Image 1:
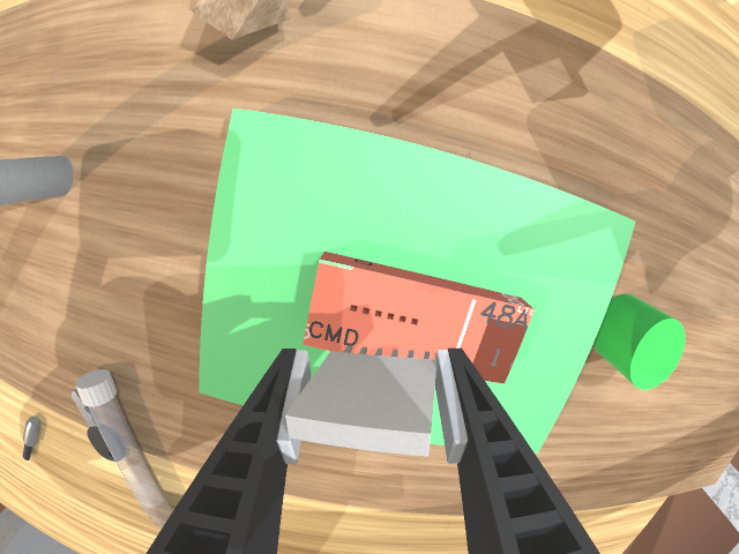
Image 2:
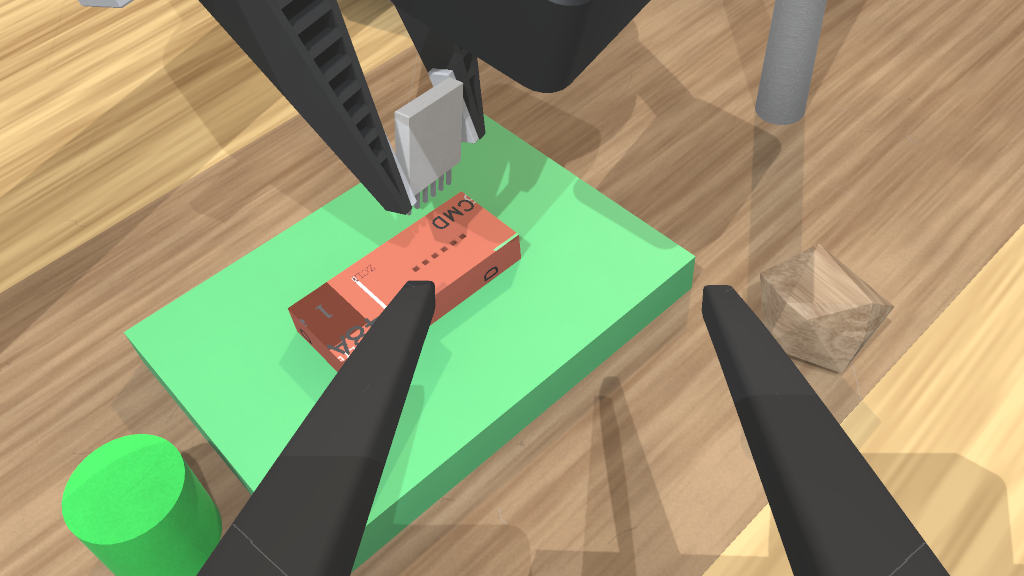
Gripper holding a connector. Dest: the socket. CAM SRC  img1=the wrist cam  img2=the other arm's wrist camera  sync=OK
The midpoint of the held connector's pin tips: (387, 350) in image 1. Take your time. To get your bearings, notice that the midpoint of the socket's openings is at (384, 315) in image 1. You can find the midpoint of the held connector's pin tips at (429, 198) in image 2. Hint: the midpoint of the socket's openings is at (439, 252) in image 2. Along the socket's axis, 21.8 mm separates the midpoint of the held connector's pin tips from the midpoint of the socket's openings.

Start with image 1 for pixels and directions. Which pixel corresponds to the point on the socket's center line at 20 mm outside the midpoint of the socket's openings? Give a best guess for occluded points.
(387, 347)

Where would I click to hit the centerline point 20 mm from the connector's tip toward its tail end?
(370, 398)

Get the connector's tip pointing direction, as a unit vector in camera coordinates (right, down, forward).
[0.20, -0.23, 0.95]

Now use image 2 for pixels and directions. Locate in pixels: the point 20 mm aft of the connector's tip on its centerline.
(429, 135)

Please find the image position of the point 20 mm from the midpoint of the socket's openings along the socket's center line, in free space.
(429, 203)

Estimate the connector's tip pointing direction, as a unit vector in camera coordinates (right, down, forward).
[-0.07, 0.74, 0.67]

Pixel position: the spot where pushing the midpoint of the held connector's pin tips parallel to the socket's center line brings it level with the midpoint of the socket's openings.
(439, 252)

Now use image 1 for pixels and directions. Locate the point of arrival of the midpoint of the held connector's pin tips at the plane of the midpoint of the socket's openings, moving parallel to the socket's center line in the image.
(384, 315)

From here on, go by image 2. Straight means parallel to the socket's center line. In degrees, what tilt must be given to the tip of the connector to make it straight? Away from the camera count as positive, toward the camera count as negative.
+7°

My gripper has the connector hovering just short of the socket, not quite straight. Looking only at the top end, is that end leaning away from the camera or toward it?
Away from the camera.

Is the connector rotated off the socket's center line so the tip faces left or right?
left

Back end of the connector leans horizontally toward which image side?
Right

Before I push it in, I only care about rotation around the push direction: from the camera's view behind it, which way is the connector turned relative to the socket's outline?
Counterclockwise
